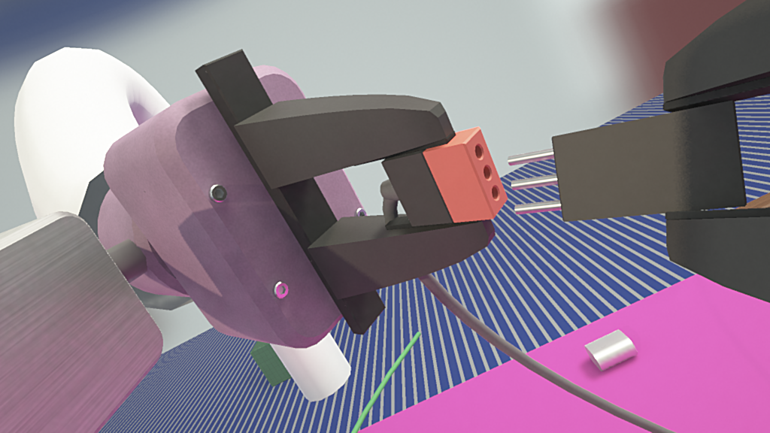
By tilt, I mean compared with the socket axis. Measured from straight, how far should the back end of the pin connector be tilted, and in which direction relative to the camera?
6°, toward the camera
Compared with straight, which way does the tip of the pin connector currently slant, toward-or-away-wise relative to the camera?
Toward the camera
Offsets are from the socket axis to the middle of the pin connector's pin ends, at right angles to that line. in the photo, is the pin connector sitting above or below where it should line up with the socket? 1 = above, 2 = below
2
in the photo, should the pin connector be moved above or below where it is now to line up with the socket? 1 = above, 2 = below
1
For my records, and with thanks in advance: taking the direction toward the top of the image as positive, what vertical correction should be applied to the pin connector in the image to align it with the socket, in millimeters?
+3.5 mm
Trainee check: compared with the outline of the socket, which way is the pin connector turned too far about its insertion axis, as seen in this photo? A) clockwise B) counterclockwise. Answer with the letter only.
A
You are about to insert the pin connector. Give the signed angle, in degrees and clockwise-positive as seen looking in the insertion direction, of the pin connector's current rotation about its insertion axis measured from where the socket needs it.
+25°
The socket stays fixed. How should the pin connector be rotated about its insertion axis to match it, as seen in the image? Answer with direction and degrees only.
counterclockwise 25 degrees
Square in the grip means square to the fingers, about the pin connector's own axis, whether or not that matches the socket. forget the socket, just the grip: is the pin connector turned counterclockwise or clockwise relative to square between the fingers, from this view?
counterclockwise
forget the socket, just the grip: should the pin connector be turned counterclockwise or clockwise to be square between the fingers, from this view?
clockwise
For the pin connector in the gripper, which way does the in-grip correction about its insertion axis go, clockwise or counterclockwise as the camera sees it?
clockwise
